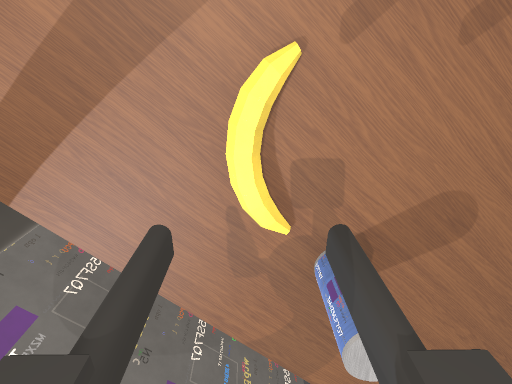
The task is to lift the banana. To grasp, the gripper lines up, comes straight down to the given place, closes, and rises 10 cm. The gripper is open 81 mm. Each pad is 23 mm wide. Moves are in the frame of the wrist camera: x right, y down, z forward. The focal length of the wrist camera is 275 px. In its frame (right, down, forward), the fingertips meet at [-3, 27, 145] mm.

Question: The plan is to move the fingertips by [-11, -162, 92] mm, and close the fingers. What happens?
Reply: A finger hits the banana on the way in.

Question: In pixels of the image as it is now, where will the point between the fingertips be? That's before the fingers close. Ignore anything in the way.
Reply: [240, 36]

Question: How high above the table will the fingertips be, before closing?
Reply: 10 mm

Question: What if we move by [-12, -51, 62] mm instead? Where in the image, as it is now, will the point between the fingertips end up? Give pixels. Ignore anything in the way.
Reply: [235, 159]

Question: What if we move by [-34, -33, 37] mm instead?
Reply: [199, 182]

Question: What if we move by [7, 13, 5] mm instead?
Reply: [263, 264]

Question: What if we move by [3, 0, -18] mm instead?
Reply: [255, 249]

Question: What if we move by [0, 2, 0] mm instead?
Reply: [250, 245]

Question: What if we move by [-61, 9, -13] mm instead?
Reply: [123, 266]

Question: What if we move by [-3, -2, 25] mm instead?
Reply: [245, 231]
